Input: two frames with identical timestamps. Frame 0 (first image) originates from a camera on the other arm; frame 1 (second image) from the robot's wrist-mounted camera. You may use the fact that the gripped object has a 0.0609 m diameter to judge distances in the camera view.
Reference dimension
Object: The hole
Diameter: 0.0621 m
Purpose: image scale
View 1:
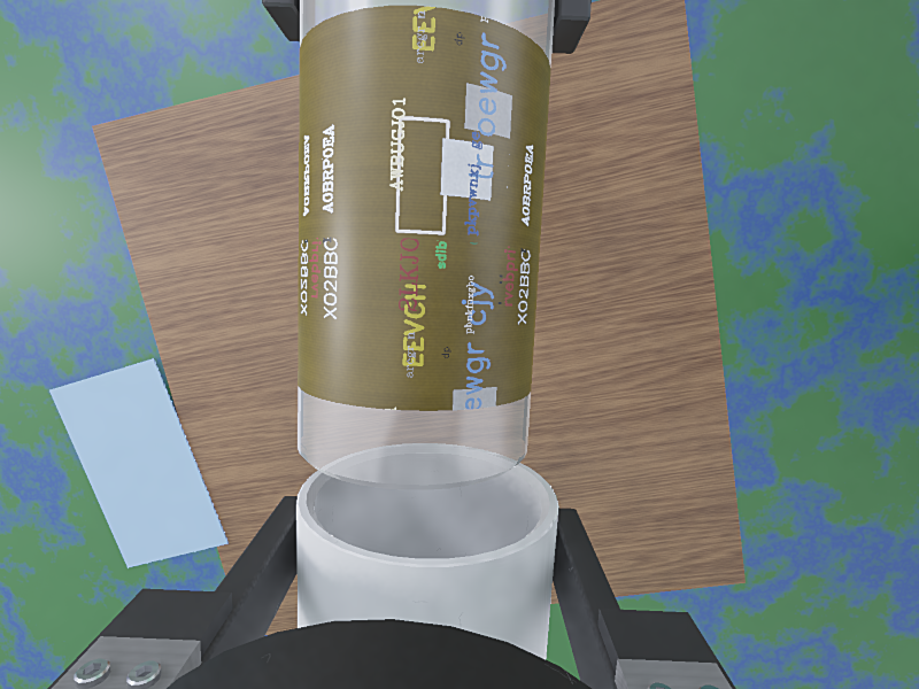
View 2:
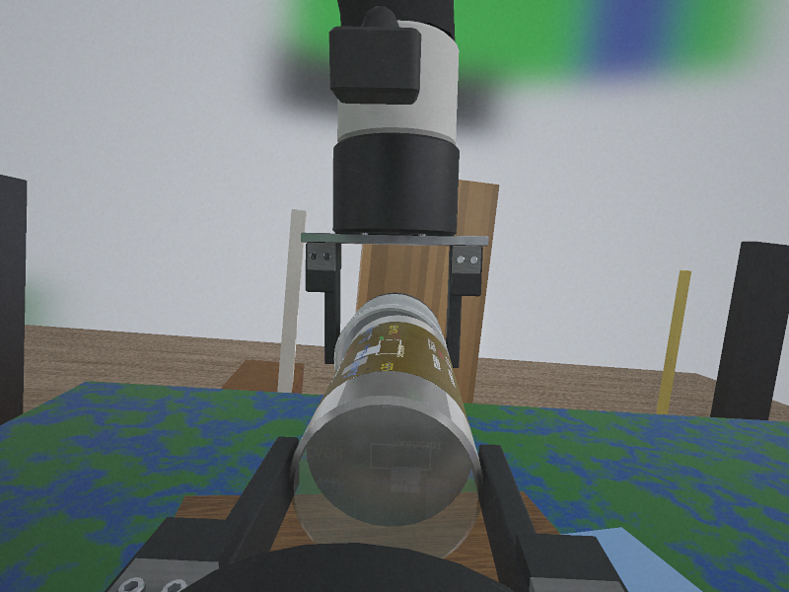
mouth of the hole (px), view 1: (429, 488)
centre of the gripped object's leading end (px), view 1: (414, 447)
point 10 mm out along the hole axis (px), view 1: (431, 454)
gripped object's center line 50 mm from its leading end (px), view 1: (420, 262)
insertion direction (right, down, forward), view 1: [-0.05, 0.98, 0.17]
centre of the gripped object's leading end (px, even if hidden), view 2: (397, 365)
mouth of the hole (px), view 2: (390, 360)
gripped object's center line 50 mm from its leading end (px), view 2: (394, 399)
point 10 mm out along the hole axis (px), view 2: (390, 365)
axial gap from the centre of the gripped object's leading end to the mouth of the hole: 12 mm
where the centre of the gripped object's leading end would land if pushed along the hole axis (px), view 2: (398, 359)
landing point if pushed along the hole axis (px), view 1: (413, 489)
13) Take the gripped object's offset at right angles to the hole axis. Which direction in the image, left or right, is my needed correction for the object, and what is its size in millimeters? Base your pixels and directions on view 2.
Left, 4 mm
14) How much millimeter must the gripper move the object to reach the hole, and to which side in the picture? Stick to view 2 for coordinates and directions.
4 mm to the left
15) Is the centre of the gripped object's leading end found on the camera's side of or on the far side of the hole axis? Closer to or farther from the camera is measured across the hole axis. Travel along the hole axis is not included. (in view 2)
camera's side
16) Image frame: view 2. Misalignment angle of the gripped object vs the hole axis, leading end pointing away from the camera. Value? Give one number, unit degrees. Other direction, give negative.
-3
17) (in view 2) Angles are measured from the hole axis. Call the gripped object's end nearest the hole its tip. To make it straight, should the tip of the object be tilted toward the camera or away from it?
The tip should be tilted 3° away from the camera.
